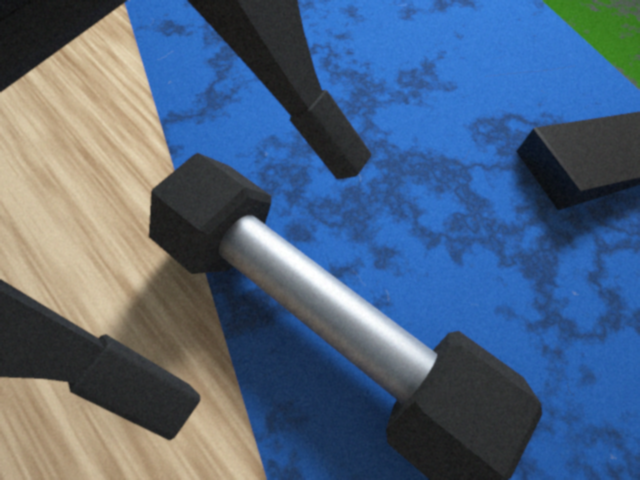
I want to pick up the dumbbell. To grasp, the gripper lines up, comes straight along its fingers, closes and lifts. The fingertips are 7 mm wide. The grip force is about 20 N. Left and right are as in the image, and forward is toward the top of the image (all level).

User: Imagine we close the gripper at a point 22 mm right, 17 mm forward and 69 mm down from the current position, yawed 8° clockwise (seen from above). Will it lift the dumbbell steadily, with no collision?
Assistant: Yes
